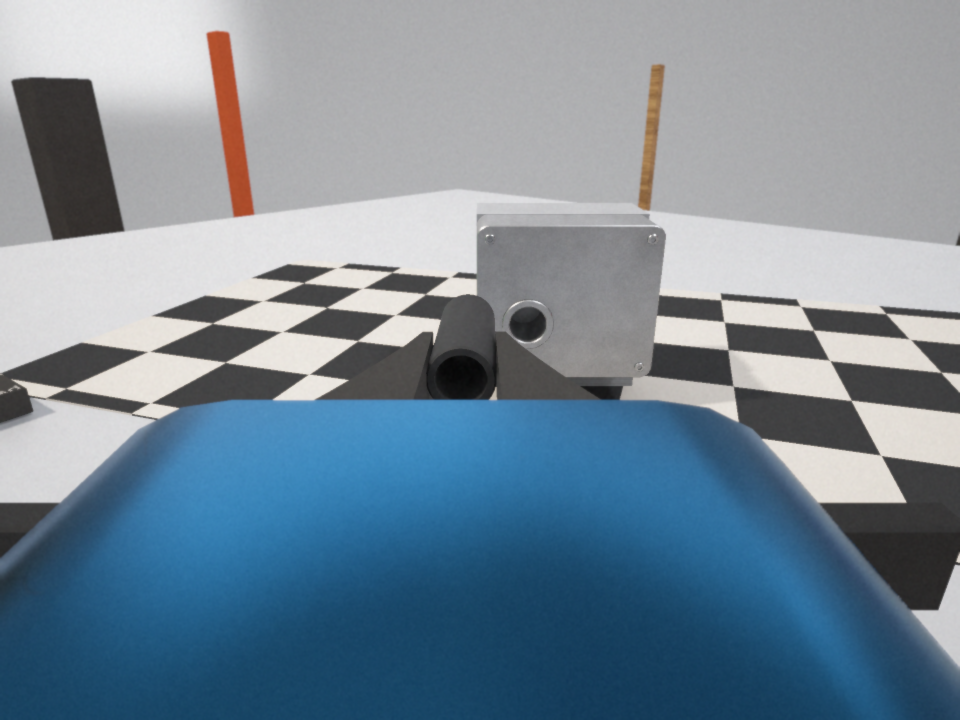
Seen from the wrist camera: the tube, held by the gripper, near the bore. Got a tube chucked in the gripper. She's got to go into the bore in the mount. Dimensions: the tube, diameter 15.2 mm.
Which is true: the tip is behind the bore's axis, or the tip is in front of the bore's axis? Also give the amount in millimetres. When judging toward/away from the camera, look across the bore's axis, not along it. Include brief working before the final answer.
Tip at [468, 320], bore at [528, 325]
Gap along the axis ≈ 77.4 mm
Pushed straight in, it lands at [471, 258]
Its miss has a component of 72.4 px toward the viewer
Scale that way ≈ 2.35 px/mm
Offset = 72.4 / 2.35 = 30.8 mm
Final answer: In front, 30.8 mm
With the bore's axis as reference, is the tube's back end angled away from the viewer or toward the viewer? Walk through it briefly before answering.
If it were straight, the tube would be seen about 19° from end-on
It's seen about 16° from end-on
Its back end leans 19 - 16 = 3° toward the viewer, so its tip points away from the viewer
Final answer: Toward
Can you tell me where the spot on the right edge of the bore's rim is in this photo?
[546, 323]
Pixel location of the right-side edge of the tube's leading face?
[494, 317]
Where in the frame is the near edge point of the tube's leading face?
[464, 294]
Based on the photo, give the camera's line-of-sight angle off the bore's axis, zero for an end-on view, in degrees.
20°
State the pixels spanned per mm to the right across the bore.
2.4
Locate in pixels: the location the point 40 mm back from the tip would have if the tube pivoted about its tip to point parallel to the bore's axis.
[465, 376]
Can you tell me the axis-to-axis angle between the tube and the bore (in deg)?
3°
